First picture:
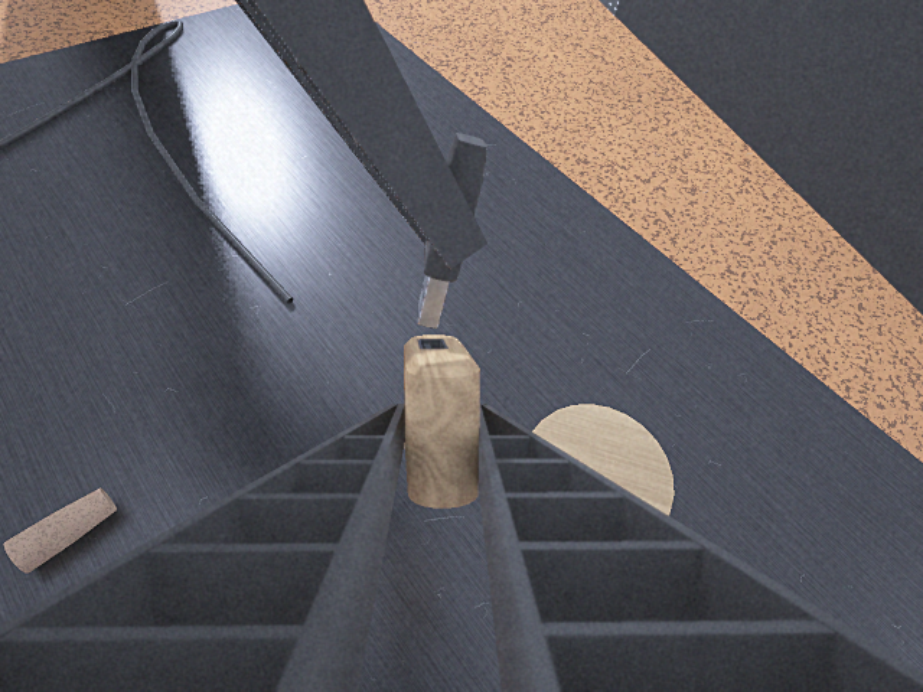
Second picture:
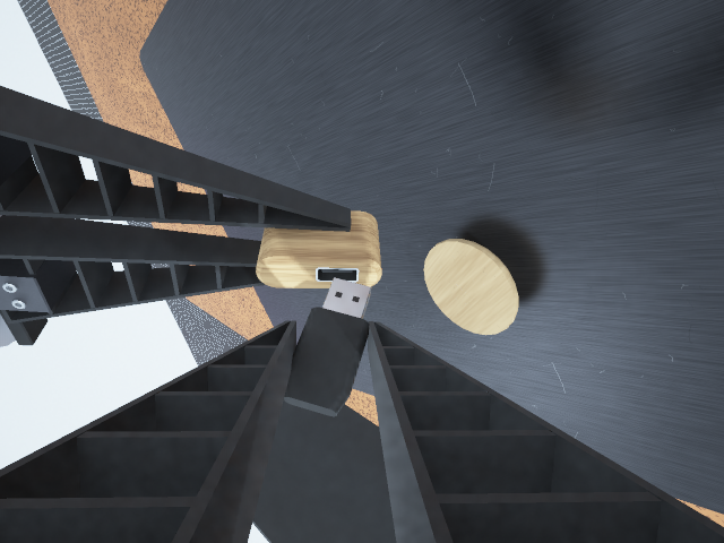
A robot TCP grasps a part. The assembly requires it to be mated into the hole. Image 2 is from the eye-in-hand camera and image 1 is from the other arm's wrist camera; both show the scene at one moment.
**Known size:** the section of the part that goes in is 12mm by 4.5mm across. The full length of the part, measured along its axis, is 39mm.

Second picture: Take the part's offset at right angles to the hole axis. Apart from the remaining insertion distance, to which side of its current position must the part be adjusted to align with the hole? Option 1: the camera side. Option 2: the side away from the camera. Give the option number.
2
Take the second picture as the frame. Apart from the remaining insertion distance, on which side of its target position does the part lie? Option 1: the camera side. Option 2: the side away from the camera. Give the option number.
1
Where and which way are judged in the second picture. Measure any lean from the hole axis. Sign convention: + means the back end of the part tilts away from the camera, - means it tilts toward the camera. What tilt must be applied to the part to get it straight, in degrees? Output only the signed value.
-12
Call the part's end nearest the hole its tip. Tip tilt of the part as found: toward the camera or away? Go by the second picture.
As found, the tip is tilted 12° toward the camera.
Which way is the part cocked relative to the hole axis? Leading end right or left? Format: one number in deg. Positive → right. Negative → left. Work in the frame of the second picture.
+17
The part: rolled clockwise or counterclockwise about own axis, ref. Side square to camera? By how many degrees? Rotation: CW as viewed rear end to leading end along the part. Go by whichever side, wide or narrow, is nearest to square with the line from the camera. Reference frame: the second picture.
counterclockwise, 9 degrees
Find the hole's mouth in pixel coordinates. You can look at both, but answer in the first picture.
(432, 344)
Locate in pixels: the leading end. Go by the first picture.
(427, 316)
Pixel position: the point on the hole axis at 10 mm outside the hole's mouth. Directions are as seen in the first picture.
(432, 298)
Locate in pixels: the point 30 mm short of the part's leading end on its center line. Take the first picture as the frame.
(459, 185)
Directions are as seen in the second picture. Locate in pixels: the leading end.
(352, 285)
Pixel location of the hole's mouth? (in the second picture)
(337, 274)
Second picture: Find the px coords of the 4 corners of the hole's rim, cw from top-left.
(317, 269), (356, 269), (356, 280), (317, 280)
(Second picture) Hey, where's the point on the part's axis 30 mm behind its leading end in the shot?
(321, 374)
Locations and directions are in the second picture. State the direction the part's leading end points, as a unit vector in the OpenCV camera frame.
[0.27, -0.78, 0.56]
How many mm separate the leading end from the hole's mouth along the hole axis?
5.5 mm
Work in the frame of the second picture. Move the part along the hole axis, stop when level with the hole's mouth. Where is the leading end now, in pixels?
(352, 273)
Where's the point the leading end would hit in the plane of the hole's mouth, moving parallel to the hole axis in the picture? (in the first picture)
(427, 340)
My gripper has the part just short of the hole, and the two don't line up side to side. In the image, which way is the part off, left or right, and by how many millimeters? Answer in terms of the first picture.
Left, 1.0 mm
